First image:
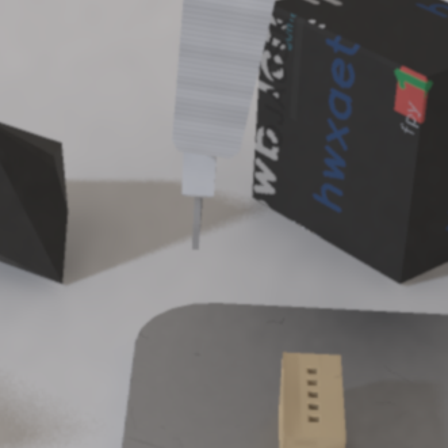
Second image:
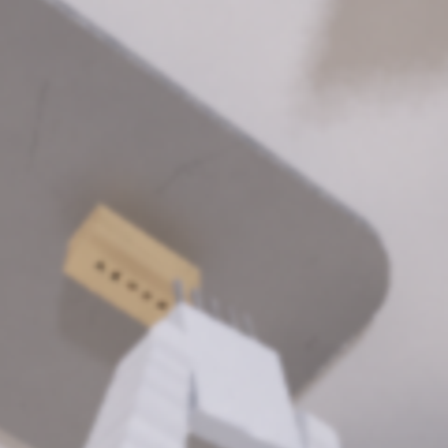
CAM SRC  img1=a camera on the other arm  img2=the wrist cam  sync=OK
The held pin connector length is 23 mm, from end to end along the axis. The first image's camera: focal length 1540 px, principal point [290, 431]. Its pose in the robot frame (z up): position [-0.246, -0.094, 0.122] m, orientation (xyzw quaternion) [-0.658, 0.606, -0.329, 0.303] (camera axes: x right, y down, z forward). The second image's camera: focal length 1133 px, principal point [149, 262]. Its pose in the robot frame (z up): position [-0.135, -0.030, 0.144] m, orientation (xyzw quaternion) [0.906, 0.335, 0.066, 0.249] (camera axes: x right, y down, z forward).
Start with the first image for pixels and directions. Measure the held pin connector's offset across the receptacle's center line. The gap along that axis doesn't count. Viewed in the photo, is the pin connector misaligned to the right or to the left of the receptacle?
Left
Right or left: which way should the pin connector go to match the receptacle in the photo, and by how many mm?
Right, 15.1 mm
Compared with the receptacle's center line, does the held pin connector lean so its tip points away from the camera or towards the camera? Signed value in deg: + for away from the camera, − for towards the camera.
-10.2
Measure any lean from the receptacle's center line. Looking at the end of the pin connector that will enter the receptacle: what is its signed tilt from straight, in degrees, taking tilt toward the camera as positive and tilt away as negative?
10.2°
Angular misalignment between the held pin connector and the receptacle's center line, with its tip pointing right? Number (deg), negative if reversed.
-0.5
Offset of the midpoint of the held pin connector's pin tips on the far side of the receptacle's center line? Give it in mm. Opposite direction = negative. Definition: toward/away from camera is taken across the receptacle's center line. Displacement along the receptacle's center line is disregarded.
+1.7
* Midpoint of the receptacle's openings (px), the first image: [313, 393]
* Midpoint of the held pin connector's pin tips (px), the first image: [196, 233]
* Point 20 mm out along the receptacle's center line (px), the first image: [326, 252]
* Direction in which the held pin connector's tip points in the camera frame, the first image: [-0.08, 0.89, 0.45]
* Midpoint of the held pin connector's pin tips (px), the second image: [211, 300]
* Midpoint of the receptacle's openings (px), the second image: [131, 287]
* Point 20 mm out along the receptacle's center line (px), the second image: [121, 372]
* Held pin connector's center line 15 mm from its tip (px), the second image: [230, 388]
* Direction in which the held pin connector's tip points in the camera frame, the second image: [-0.09, -0.59, 0.80]
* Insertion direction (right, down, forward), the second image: [0.05, -0.50, 0.87]
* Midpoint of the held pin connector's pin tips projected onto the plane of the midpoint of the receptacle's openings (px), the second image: [211, 218]
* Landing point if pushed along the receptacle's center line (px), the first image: [192, 378]
